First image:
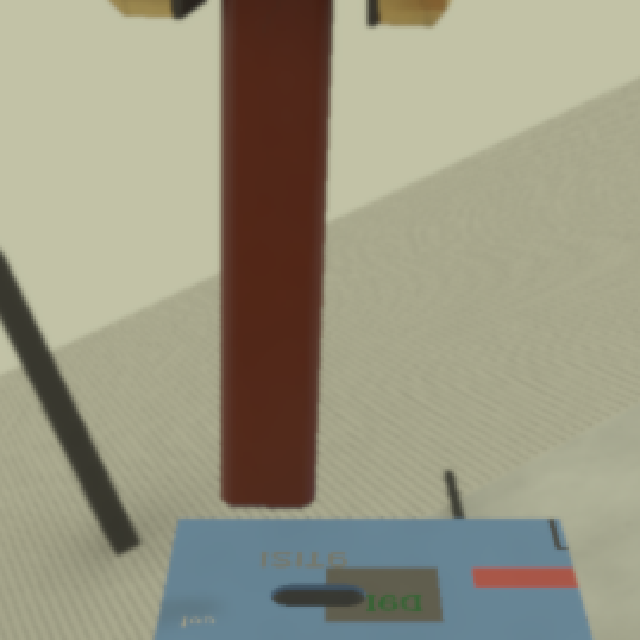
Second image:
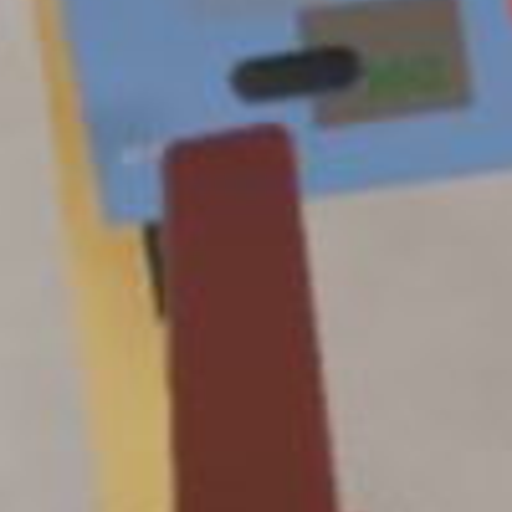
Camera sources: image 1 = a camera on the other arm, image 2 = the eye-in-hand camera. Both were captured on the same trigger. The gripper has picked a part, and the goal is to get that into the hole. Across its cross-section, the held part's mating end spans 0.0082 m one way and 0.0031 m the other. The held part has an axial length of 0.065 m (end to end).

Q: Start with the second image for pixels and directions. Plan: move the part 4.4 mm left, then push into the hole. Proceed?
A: Not yet. That move goes the wrong way. Swing the part's tail end 2.3 degrees left, pivoting on its tip. Turn it 2.1 degrees clockwise, as seen from its tail end. Shift the part 4.4 mm right. Then guide it straight in.
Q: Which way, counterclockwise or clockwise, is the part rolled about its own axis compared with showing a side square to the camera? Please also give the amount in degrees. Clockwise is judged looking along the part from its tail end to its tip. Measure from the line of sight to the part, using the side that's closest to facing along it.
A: 7.4 degrees counterclockwise
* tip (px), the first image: (267, 502)
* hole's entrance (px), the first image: (318, 595)
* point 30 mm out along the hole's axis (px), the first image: (315, 278)
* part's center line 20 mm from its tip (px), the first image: (271, 286)
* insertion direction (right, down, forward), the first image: [0.00, 0.89, 0.45]
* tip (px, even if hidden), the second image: (226, 148)
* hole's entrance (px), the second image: (295, 75)
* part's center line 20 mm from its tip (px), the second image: (241, 330)
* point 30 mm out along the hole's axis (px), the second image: (308, 340)
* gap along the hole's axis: 9.2 mm
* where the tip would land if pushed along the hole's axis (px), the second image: (226, 76)
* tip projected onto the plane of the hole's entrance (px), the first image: (270, 591)
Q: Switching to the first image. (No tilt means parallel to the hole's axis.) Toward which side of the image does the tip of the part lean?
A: Left
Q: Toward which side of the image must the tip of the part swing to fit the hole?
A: Right
